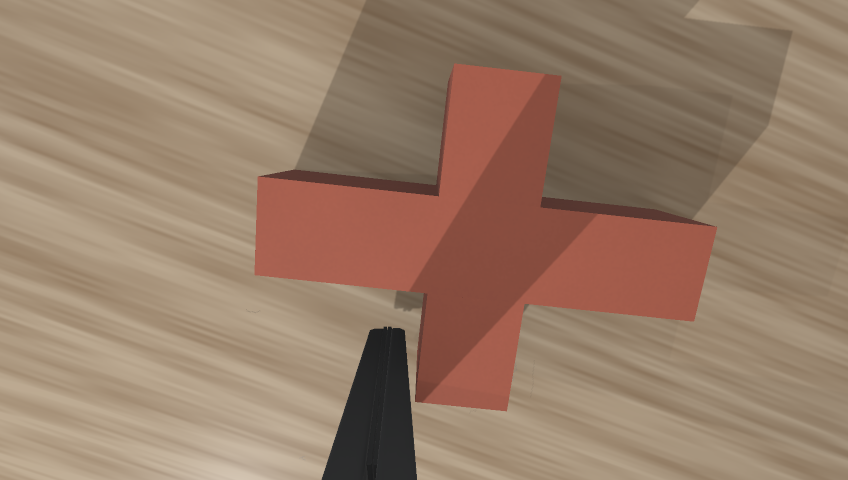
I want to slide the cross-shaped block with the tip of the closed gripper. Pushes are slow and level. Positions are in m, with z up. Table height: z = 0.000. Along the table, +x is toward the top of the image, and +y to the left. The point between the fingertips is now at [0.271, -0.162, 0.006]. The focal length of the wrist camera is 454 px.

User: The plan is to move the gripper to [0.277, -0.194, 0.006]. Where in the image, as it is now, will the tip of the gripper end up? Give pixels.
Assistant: [515, 315]

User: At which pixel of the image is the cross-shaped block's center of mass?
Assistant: [476, 238]

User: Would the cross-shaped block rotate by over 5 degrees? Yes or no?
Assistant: Yes

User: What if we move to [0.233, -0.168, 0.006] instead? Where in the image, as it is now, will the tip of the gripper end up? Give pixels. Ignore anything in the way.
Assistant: [413, 466]
